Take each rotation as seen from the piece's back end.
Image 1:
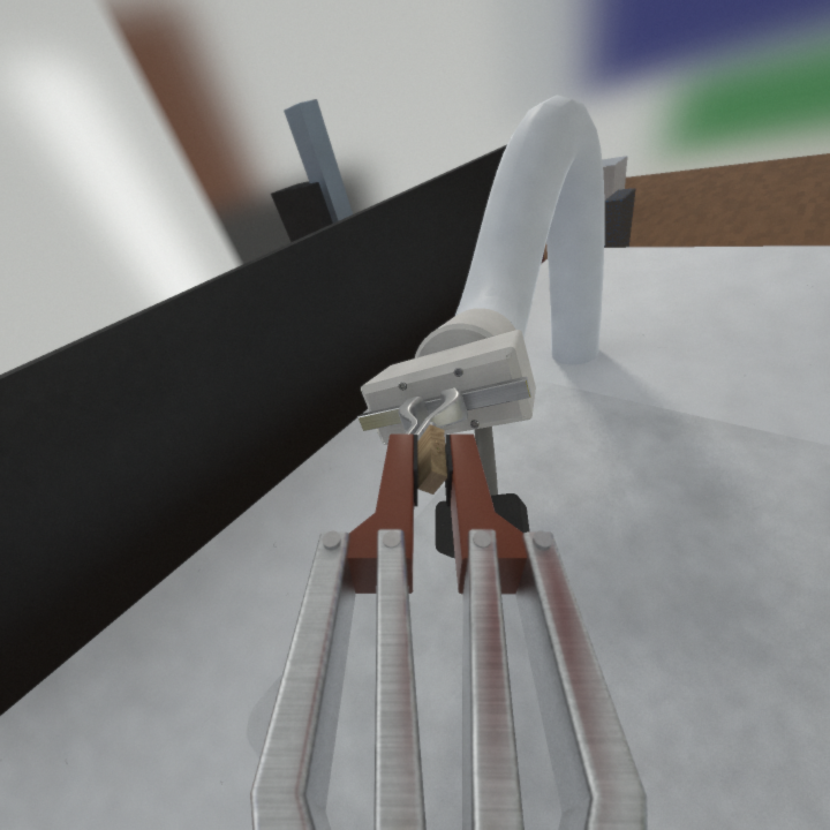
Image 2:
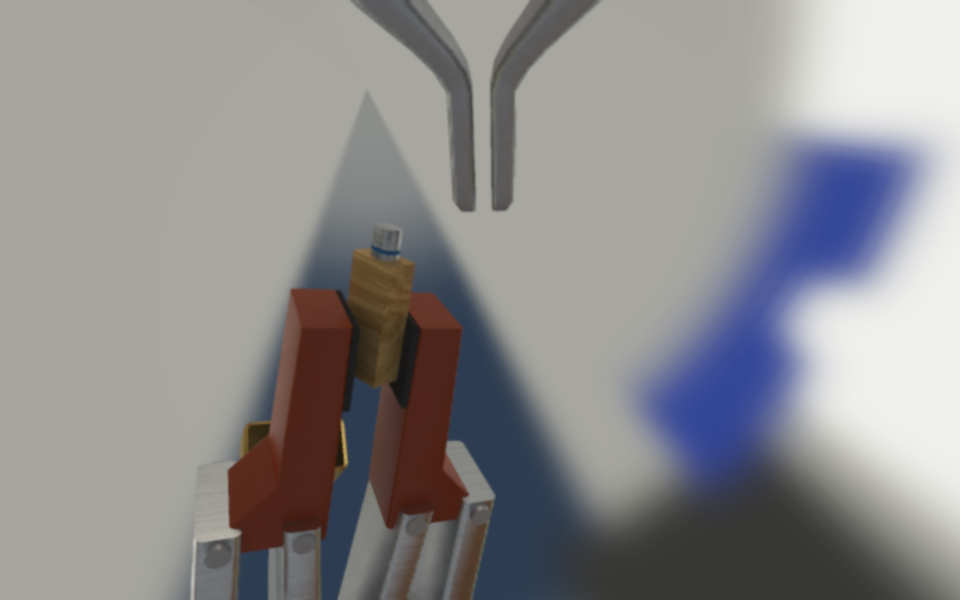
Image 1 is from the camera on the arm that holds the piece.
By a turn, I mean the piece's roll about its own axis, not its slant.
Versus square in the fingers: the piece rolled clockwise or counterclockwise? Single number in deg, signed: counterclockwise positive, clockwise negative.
-28

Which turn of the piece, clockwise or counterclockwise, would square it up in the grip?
counterclockwise
